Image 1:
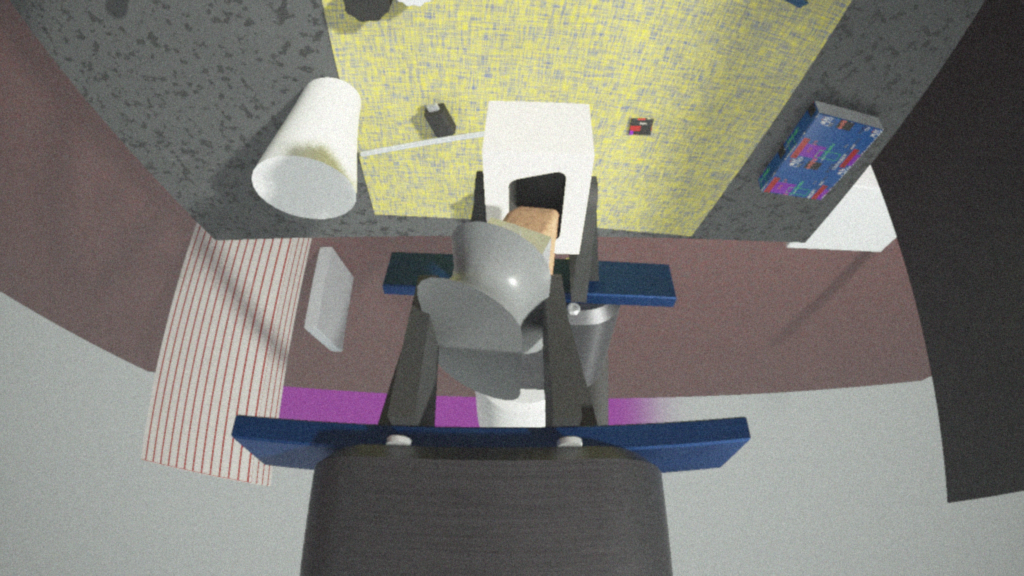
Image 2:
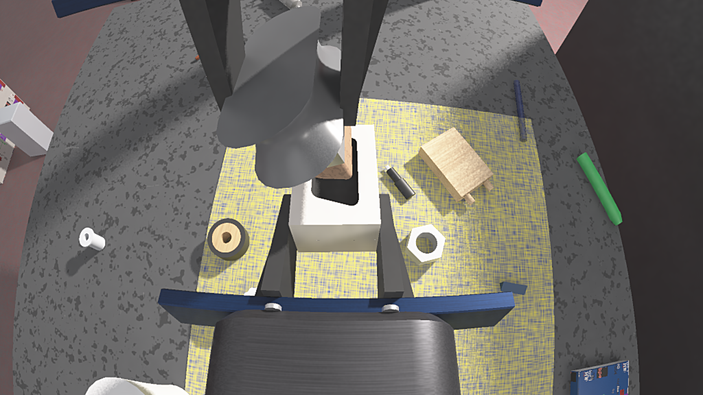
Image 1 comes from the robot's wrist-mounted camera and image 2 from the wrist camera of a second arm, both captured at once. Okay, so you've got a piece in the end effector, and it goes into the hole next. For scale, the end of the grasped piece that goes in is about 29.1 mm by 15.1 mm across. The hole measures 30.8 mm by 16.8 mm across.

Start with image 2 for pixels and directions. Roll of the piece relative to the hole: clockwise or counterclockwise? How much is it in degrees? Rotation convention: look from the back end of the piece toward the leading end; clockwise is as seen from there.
0°
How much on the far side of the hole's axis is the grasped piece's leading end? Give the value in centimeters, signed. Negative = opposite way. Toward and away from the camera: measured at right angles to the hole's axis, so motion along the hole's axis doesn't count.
-0.02
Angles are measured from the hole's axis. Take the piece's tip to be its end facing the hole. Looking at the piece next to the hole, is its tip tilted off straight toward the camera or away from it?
Its tip is tilted off toward the camera.
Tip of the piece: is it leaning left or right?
Right.
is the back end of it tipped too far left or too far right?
left
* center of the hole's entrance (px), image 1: [535, 207]
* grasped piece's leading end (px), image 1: [536, 233]
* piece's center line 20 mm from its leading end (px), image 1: [508, 284]
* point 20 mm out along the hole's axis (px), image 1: [534, 259]
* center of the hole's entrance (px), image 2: [335, 169]
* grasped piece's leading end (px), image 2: [334, 153]
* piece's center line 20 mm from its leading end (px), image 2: [308, 114]
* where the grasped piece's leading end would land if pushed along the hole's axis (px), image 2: [335, 170]
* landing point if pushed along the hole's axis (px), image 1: [536, 208]
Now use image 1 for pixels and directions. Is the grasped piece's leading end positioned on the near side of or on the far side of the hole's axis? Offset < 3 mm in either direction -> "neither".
neither
